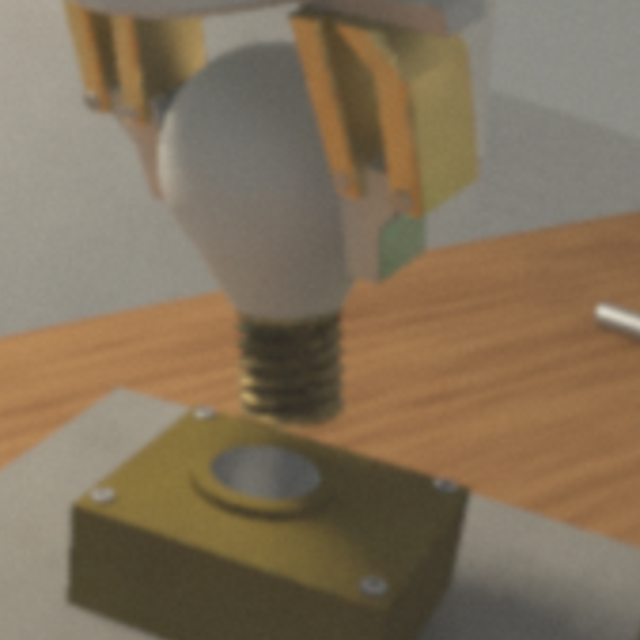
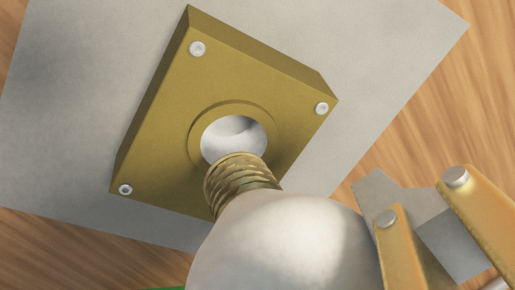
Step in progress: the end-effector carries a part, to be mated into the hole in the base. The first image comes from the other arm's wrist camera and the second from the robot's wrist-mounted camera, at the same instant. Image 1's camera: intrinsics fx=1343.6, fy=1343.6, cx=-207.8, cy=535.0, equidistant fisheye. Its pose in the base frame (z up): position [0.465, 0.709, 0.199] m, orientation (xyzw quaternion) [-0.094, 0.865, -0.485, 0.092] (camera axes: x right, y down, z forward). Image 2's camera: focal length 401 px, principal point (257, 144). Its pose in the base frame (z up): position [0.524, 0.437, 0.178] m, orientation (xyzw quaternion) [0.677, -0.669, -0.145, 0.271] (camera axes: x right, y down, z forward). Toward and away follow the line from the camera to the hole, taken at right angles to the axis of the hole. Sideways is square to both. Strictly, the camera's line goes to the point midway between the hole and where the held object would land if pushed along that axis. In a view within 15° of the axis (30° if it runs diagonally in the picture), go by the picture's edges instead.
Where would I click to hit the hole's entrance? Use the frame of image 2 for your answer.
(234, 144)
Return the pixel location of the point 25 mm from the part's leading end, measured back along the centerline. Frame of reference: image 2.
(255, 221)
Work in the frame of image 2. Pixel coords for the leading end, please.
(236, 180)
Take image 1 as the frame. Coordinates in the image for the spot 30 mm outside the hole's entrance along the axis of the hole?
(276, 357)
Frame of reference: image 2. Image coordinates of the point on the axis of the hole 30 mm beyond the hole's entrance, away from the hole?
(244, 193)
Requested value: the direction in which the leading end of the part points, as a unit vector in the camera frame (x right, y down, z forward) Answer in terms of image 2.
[-0.30, -0.45, 0.84]
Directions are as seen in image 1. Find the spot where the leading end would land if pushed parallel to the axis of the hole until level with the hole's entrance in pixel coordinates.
(284, 475)
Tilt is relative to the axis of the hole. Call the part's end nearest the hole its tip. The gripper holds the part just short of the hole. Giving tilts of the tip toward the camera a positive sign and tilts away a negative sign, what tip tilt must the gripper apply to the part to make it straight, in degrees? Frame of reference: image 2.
+5°
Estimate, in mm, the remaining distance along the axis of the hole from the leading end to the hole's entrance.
17 mm
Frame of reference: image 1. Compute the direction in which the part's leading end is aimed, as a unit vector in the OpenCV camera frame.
[0.15, 0.92, 0.37]
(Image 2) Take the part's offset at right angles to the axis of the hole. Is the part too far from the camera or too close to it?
Too far from the camera, by 5 mm.
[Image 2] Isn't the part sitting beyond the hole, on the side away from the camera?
Yes
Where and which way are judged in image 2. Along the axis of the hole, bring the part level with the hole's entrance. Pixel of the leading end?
(231, 154)
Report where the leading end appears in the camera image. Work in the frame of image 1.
(292, 411)
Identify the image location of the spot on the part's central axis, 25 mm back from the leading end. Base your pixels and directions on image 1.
(288, 308)
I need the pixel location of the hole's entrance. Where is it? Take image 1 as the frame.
(264, 471)
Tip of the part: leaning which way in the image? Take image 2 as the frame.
Left
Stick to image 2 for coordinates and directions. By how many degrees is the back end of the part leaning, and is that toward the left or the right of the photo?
8°, toward the right.
